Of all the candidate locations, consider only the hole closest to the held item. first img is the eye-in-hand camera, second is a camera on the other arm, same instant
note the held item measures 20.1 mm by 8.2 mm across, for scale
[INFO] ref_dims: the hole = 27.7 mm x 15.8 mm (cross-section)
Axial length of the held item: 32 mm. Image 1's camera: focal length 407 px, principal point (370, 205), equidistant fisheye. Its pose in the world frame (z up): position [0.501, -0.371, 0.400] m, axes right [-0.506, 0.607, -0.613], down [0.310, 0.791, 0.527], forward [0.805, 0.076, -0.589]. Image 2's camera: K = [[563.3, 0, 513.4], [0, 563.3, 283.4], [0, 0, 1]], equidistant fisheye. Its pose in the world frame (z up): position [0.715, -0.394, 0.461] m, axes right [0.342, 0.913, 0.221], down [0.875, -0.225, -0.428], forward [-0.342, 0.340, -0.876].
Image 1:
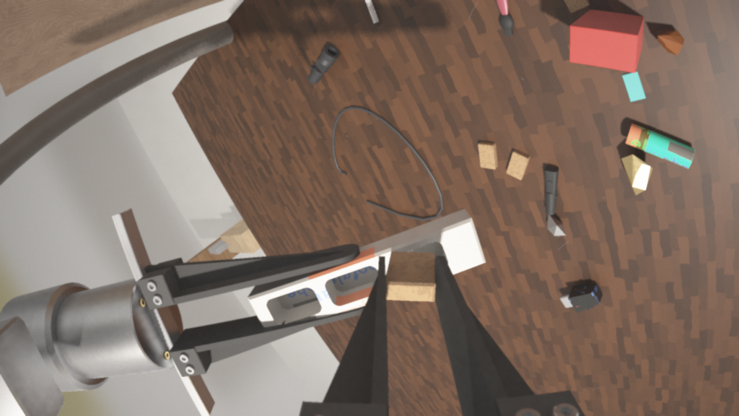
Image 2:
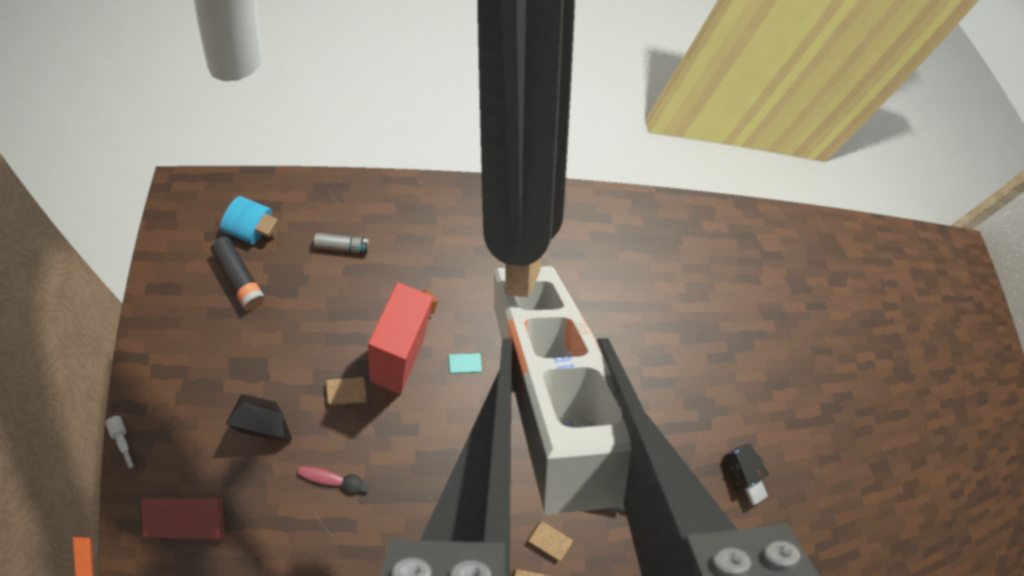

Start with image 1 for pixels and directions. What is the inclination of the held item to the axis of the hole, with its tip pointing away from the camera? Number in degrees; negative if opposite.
-1

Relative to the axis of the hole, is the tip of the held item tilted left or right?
right

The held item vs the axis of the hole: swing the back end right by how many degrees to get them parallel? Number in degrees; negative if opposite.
7

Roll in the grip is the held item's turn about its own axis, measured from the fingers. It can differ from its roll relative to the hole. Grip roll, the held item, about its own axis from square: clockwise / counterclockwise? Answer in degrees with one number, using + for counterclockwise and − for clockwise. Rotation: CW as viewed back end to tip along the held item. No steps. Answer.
0

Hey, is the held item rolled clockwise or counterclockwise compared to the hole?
clockwise

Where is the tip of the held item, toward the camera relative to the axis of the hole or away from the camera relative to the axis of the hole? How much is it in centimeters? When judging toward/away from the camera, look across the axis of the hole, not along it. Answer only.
toward, 0.49 cm

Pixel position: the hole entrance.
(418, 263)

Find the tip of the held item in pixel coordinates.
(412, 259)

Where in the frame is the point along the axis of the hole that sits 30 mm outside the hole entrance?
(424, 291)

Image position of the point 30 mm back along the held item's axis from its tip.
(409, 290)

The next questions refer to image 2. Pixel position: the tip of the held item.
(523, 284)

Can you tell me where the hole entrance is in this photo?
(536, 294)

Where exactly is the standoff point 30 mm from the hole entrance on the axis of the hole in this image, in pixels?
(538, 211)

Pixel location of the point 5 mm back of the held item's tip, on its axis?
(523, 271)

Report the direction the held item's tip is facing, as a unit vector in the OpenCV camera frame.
[-0.03, 0.89, 0.46]

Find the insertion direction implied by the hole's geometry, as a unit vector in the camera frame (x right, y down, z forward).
[-0.01, 0.94, 0.35]

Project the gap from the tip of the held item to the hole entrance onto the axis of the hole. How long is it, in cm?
0.47 cm

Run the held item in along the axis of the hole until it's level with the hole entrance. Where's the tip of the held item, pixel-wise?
(522, 297)

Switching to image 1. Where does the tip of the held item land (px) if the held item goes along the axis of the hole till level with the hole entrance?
(411, 255)
